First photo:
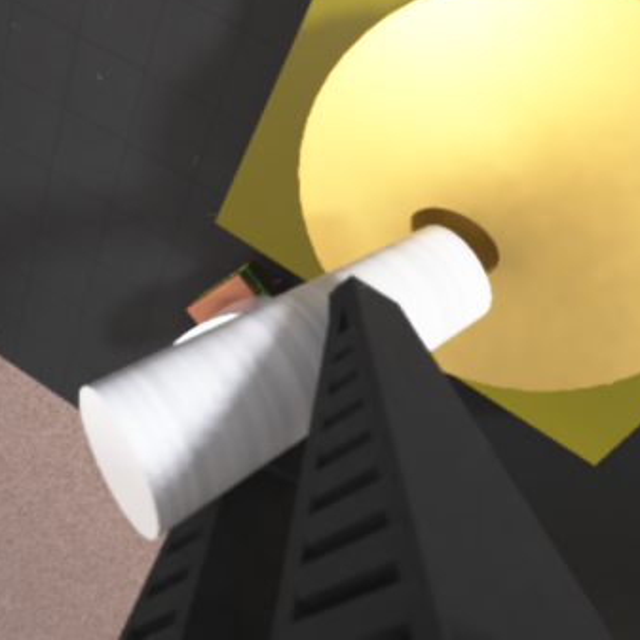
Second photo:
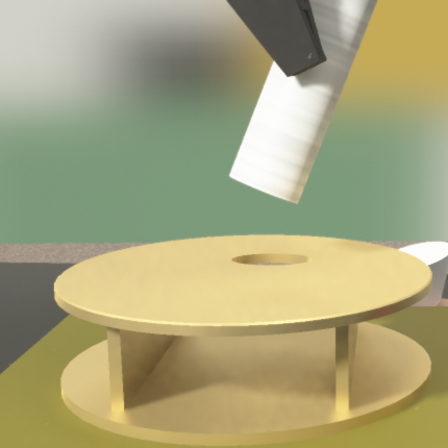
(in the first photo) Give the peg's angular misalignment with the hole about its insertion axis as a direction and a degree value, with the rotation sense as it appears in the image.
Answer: clockwise 17 deg
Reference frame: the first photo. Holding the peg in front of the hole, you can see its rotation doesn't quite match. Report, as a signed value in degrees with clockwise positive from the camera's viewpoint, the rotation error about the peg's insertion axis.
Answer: +17 degrees
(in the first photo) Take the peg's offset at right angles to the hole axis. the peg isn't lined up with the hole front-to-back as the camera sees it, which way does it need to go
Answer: back, away from the camera
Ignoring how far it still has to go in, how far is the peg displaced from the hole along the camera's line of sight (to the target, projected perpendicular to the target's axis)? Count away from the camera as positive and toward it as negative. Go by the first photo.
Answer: -4.7 mm
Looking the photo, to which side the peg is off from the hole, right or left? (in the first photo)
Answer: Right
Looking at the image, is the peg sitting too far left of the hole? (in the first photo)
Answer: No
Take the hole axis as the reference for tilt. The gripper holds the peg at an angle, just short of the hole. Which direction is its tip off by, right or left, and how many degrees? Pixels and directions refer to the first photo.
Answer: Right, 23 degrees
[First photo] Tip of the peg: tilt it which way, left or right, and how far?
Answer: 23° to the left
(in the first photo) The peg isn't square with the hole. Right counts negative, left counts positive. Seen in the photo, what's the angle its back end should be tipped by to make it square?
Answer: -23°
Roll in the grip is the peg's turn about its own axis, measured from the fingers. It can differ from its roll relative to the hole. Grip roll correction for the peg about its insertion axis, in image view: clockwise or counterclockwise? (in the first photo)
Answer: counterclockwise
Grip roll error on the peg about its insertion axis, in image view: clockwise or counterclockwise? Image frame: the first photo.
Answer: clockwise
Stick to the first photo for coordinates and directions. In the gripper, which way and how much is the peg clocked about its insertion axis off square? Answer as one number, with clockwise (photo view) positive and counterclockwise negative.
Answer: 2°
